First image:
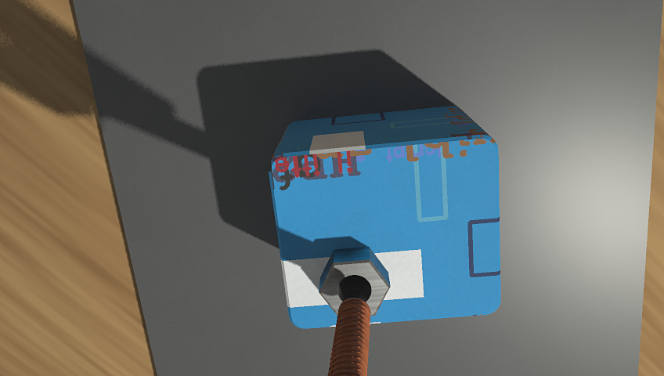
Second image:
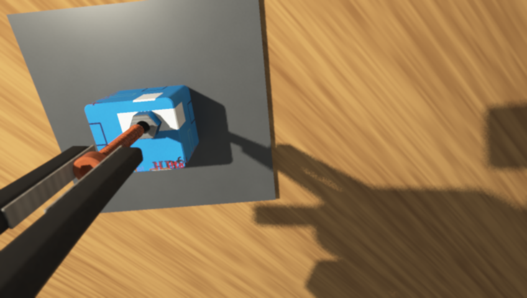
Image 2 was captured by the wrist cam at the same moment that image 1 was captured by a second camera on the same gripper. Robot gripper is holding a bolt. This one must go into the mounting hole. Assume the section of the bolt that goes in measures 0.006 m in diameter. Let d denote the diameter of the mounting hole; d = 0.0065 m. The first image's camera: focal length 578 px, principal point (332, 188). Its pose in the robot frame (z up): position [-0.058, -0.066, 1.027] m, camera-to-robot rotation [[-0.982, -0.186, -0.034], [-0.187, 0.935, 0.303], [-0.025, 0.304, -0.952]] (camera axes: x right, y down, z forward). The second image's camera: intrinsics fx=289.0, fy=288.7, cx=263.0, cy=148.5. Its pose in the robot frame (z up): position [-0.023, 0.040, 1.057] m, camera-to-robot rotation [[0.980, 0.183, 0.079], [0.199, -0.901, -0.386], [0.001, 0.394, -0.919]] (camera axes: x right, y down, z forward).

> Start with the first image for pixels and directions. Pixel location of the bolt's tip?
(354, 310)
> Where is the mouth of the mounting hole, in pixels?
(354, 290)
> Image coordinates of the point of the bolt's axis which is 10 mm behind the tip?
(350, 344)
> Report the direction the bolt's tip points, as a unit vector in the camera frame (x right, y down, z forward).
[0.10, -0.36, 0.93]
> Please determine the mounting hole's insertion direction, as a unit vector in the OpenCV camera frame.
[0.02, -0.30, 0.95]
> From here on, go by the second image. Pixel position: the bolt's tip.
(137, 130)
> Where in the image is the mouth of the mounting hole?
(143, 127)
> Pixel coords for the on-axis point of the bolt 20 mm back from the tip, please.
(120, 145)
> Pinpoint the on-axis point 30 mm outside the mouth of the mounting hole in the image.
(112, 153)
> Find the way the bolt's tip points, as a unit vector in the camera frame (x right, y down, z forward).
[-0.07, -0.34, 0.94]
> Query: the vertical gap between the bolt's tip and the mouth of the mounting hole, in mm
6 mm
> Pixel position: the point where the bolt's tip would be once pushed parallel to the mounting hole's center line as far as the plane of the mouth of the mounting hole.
(142, 125)
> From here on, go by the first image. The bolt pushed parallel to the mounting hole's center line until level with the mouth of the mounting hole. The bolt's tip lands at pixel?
(354, 293)
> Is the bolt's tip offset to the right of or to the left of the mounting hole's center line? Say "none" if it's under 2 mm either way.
none
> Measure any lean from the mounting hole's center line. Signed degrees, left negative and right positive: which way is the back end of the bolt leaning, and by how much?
-4.3°
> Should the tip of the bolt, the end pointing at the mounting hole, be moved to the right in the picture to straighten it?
No
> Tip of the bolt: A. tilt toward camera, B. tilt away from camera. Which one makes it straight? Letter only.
B
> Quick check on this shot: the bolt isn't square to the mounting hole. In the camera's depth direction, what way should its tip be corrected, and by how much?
Away from the camera, 3.1°
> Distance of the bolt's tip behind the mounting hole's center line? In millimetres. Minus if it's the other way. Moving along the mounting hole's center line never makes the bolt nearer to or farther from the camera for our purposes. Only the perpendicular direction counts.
1
